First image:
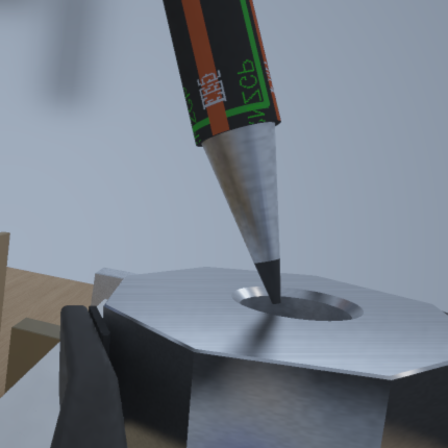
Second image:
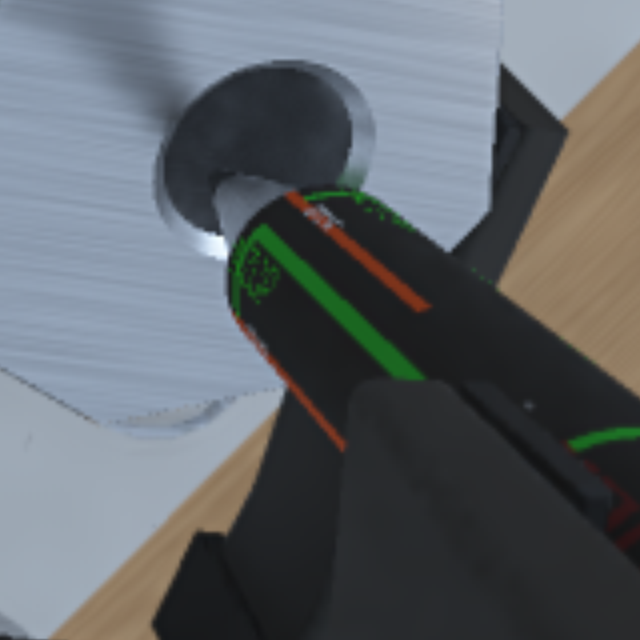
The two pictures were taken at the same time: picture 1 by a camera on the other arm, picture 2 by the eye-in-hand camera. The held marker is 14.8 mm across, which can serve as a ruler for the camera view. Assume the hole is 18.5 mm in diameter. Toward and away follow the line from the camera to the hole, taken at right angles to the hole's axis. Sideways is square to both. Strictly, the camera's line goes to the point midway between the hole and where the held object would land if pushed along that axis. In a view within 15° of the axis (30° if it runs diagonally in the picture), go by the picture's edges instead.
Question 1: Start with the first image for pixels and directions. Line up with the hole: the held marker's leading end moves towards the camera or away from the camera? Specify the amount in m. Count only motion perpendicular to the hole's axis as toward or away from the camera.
0.0040 m away

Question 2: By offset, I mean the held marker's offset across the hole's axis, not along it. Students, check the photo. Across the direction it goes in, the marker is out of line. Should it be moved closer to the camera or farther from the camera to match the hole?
Farther

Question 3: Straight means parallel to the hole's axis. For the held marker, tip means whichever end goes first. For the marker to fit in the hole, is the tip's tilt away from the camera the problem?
No

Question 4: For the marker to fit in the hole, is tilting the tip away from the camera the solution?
Yes

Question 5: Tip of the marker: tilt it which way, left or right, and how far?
17° to the left

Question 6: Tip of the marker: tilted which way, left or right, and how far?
17° to the right

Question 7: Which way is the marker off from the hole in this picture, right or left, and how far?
Left, 2.8 mm

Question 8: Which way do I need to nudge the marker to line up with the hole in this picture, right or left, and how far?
Right, 2.8 mm
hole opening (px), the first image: [294, 301]
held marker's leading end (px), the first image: [276, 303]
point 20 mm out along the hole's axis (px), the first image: [306, 195]
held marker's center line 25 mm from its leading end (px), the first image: [245, 171]
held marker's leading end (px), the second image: [216, 176]
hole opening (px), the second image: [264, 162]
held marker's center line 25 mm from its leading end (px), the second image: [294, 251]
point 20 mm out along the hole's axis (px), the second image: [357, 278]
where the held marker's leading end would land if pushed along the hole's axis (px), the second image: [214, 174]
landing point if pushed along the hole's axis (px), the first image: [276, 305]
